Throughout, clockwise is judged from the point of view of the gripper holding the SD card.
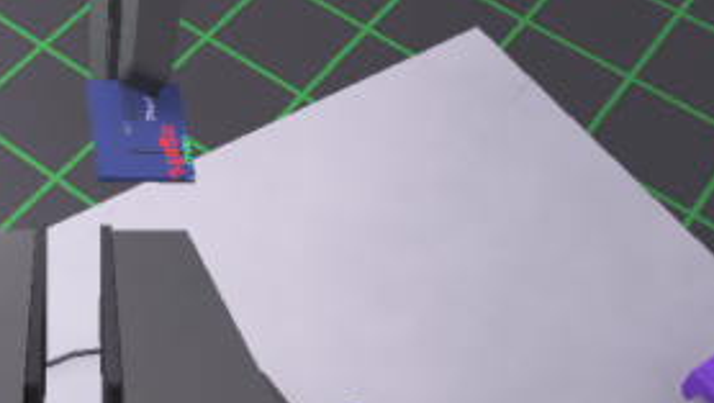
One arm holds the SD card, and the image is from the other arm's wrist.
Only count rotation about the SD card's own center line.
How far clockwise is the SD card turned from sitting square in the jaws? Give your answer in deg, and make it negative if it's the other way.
20.8
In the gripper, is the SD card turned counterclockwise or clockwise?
clockwise
